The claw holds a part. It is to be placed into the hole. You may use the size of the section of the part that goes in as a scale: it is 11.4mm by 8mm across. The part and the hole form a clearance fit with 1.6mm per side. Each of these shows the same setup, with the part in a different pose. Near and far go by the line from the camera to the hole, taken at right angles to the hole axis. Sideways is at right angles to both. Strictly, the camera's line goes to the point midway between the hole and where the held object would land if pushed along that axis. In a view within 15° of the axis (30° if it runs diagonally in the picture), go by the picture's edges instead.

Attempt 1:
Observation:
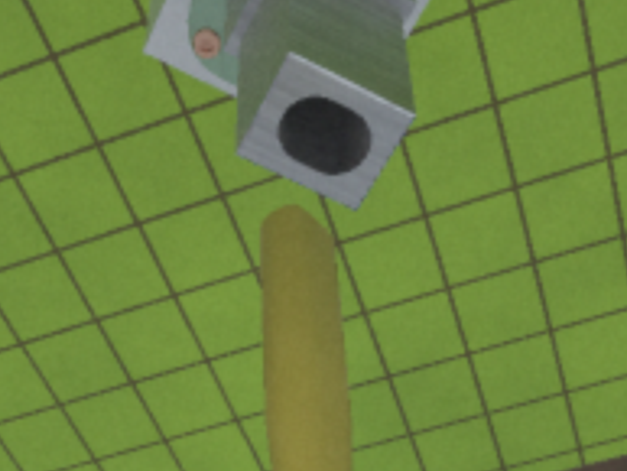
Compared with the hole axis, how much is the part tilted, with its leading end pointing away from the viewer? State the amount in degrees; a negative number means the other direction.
-1
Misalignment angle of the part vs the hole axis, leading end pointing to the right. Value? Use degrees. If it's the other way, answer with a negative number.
-1
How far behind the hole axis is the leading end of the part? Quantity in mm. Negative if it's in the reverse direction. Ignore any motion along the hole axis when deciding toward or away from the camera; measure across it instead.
0
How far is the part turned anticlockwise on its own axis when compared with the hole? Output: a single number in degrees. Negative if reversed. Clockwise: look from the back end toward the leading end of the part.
-18
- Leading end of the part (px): [296, 223]
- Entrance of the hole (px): [324, 136]
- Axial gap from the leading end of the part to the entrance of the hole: 24 mm

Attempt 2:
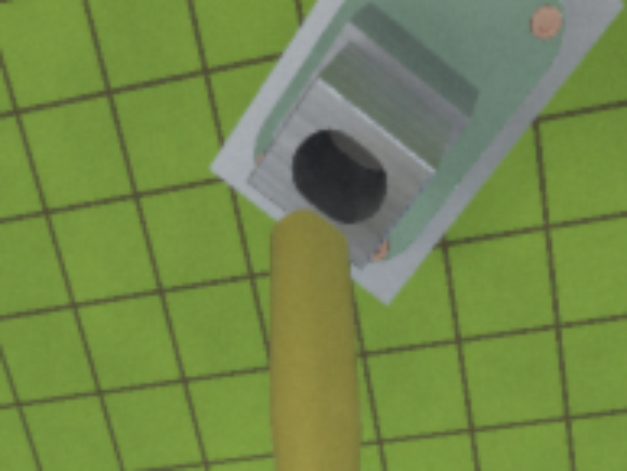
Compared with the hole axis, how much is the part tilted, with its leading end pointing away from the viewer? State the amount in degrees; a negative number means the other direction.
-10
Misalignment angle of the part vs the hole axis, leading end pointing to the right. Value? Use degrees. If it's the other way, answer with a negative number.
-18
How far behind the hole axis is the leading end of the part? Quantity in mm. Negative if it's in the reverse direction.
+5
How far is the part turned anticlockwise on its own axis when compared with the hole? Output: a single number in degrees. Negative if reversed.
0
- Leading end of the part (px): [309, 227]
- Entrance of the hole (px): [339, 177]
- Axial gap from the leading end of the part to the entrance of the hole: 11 mm

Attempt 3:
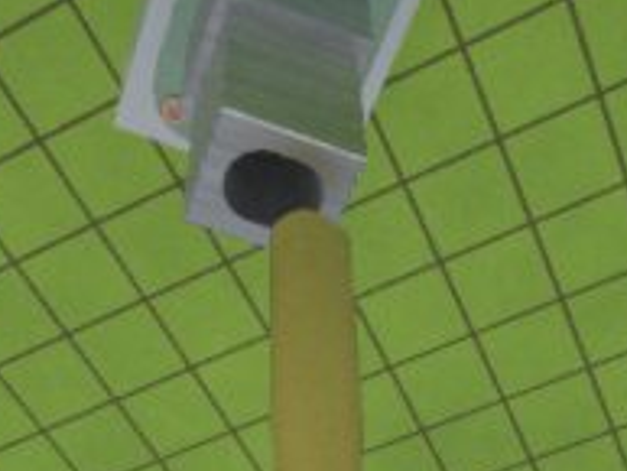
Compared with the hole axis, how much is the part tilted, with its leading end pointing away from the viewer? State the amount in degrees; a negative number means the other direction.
-3
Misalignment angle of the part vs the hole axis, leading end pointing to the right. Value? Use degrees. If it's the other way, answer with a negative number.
0
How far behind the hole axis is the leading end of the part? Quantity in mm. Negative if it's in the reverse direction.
+2
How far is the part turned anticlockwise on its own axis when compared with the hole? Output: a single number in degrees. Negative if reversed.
-1
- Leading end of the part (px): [309, 226]
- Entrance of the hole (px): [273, 191]
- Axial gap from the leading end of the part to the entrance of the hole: 6 mm

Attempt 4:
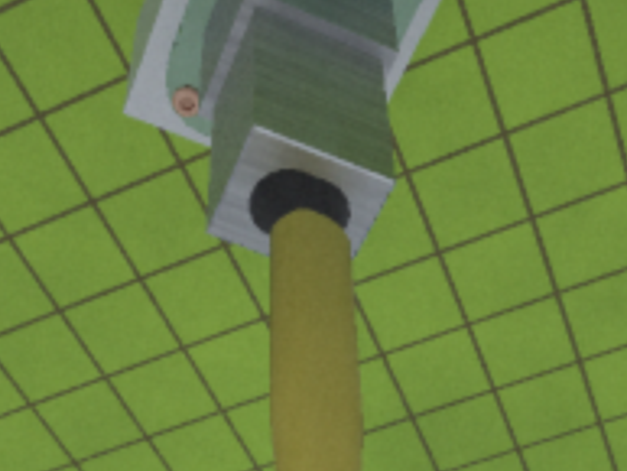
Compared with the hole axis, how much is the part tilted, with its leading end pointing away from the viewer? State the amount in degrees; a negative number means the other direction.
0
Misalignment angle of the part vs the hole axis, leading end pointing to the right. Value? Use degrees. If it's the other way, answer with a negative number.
0
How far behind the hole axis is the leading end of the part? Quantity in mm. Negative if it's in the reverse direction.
+1
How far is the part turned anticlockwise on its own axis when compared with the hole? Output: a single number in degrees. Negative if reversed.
0
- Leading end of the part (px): [309, 226]
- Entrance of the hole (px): [299, 209]
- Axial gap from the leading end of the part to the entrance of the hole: 3 mm

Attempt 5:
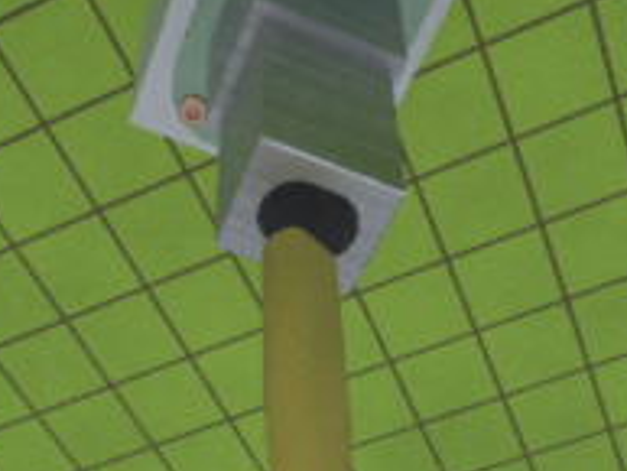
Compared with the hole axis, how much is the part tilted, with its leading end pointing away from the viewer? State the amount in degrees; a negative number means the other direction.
+2
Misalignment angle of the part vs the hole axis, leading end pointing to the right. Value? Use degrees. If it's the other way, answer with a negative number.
-1
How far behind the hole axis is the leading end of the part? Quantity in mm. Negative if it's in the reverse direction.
+4
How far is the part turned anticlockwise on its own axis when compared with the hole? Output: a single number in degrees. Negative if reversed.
-18
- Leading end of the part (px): [298, 247]
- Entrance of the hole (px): [308, 221]
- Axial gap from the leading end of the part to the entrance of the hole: 0 mm

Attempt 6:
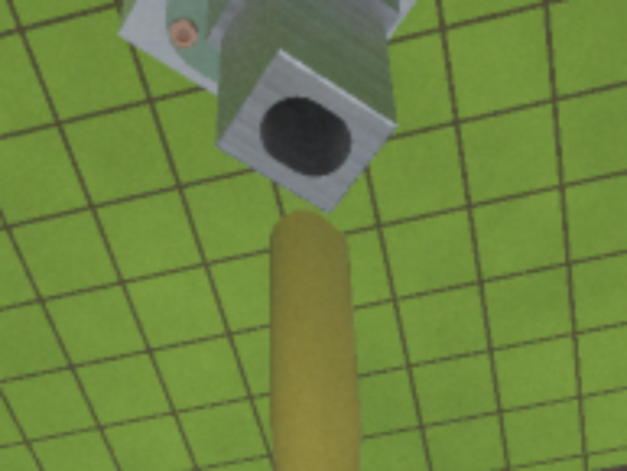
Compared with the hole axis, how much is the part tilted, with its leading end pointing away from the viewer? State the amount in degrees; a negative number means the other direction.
0
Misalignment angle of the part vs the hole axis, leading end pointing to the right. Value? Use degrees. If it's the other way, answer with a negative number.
0
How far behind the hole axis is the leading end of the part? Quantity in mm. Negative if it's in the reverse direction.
0
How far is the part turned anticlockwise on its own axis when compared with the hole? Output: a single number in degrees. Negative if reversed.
0
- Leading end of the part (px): [309, 227]
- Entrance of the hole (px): [305, 137]
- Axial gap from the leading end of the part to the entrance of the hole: 24 mm

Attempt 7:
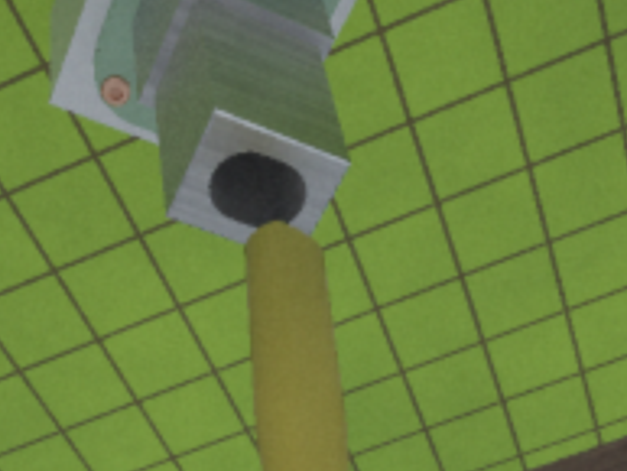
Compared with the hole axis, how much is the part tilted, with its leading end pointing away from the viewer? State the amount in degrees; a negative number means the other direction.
+2
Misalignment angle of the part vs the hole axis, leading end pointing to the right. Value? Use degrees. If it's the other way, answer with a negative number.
+3
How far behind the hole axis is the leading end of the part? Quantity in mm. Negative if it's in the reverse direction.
+2
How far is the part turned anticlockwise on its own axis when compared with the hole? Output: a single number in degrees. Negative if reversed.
0
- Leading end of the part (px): [282, 239]
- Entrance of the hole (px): [257, 191]
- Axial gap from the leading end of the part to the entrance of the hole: 10 mm

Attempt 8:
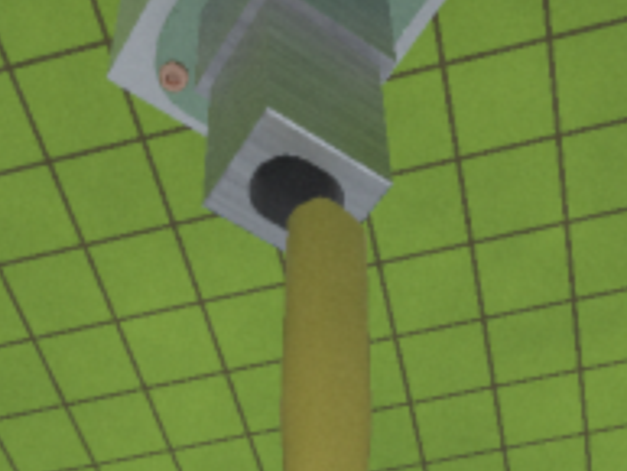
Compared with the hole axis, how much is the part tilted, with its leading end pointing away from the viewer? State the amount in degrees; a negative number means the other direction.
-1
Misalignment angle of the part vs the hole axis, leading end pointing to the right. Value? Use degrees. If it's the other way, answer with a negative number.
+2
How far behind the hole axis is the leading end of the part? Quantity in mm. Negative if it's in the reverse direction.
-3
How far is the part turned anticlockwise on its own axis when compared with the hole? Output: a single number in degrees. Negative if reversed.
0
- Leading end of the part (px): [327, 216]
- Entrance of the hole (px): [296, 196]
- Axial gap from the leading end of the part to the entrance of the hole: 10 mm
